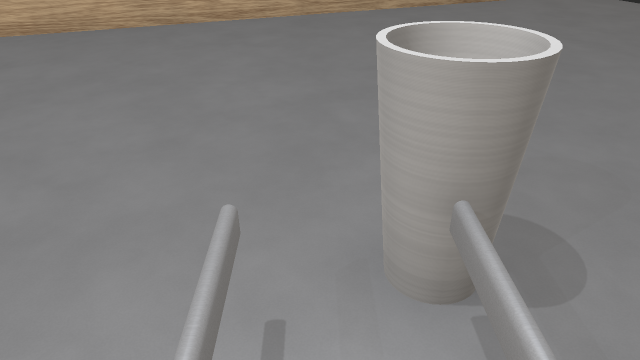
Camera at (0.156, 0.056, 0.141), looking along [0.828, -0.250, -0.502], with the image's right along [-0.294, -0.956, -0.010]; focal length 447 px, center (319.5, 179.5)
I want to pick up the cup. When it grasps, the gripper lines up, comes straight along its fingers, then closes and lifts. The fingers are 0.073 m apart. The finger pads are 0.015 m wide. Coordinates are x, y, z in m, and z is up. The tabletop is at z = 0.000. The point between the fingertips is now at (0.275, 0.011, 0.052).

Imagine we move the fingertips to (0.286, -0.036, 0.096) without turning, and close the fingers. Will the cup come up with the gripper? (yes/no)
yes

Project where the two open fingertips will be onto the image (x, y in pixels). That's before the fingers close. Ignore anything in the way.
(357, 72) and (570, 69)
